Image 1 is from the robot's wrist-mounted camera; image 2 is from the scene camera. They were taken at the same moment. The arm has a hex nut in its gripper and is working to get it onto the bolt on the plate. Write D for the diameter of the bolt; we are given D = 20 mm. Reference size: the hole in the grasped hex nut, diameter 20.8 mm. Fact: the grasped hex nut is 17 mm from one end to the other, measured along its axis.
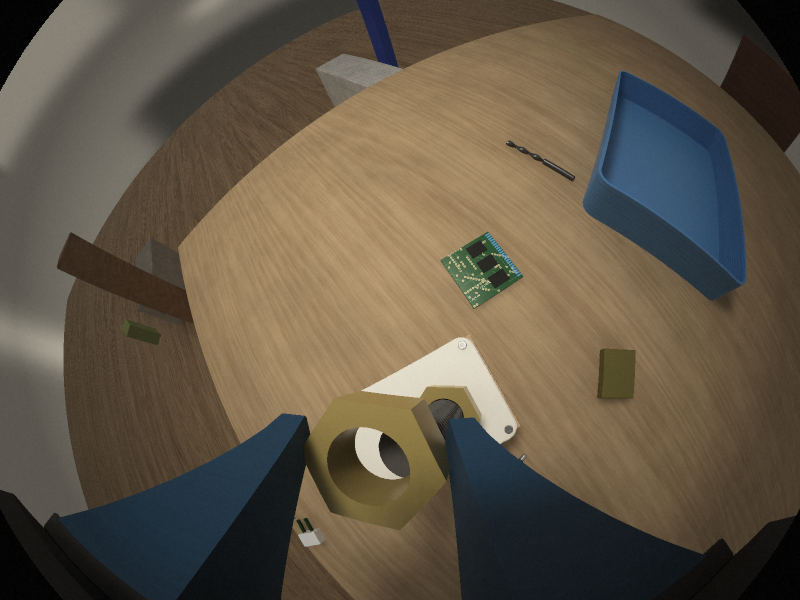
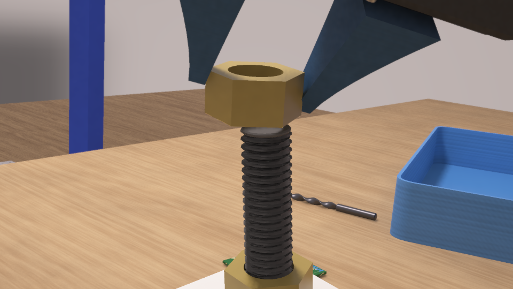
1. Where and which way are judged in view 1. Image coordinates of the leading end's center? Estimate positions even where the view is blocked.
(388, 447)
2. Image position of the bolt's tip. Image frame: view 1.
(407, 450)
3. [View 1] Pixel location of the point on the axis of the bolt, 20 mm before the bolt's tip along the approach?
(382, 471)
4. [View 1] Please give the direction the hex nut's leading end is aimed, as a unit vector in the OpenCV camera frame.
[0.26, 0.19, 0.95]
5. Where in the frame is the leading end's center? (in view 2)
(253, 114)
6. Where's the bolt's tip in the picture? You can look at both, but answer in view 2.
(266, 127)
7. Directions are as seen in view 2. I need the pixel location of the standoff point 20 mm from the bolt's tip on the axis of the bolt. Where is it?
(264, 75)
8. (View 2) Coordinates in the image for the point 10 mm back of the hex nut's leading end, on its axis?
(254, 88)
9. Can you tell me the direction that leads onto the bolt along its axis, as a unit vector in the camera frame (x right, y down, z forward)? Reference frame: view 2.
[0.02, 0.96, 0.29]
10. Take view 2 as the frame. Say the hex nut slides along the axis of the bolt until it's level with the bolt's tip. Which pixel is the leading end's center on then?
(253, 126)
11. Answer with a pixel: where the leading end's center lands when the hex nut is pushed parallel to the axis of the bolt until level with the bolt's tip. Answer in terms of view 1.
(393, 443)
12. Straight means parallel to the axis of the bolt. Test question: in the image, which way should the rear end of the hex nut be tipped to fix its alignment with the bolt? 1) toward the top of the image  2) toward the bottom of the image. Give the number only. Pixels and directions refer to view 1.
1
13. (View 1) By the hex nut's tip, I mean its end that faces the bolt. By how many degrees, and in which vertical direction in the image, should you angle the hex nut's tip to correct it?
3.0° down
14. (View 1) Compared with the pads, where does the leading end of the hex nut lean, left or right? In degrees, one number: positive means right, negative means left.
14.9
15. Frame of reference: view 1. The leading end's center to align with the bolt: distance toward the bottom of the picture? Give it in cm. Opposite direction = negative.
0.2
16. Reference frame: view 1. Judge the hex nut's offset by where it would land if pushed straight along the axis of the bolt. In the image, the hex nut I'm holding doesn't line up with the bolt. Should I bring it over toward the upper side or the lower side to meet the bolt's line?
lower
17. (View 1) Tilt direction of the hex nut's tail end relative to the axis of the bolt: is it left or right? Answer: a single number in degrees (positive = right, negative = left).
3.9
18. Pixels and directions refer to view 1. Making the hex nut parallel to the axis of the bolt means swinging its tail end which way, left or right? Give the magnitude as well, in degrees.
3.9° left
